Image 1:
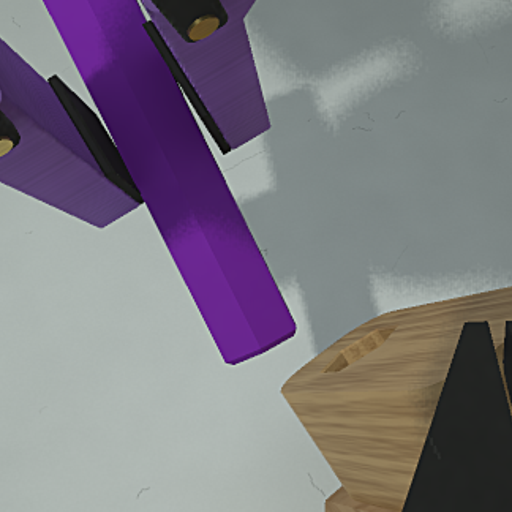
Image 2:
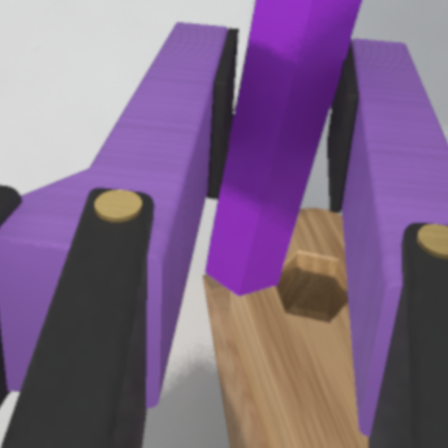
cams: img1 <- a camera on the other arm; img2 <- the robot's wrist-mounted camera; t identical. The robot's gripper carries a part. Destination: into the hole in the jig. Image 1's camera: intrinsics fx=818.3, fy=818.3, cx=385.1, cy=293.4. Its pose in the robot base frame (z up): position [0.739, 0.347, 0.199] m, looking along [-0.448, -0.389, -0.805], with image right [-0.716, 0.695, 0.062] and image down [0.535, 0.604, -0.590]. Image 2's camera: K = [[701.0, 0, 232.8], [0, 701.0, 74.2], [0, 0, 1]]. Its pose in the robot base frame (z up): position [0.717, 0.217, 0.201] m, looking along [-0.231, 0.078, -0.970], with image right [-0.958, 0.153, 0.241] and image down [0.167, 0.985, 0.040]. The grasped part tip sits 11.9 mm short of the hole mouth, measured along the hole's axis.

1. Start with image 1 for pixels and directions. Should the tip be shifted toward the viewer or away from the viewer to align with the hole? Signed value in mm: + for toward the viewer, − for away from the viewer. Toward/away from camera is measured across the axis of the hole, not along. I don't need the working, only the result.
-4.2
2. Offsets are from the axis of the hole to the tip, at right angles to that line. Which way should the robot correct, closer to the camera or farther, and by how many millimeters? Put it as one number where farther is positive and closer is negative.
+4.2 mm
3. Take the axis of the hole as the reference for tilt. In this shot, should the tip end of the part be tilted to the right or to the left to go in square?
It should be tilted to the right.
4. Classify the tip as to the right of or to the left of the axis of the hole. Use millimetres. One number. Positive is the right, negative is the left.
-16.6
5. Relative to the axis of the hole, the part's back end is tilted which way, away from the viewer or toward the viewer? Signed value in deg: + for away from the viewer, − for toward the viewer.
2
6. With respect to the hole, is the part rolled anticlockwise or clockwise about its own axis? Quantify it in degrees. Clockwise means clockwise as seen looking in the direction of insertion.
Clockwise, 23 degrees
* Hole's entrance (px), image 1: [359, 348]
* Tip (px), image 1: [264, 348]
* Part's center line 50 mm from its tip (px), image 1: [153, 125]
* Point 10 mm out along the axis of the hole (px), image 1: [334, 310]
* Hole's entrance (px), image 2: [312, 285]
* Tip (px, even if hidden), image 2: [242, 264]
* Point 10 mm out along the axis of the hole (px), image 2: [317, 259]
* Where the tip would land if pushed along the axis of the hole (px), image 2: [240, 295]
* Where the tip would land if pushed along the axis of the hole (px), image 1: [295, 395]
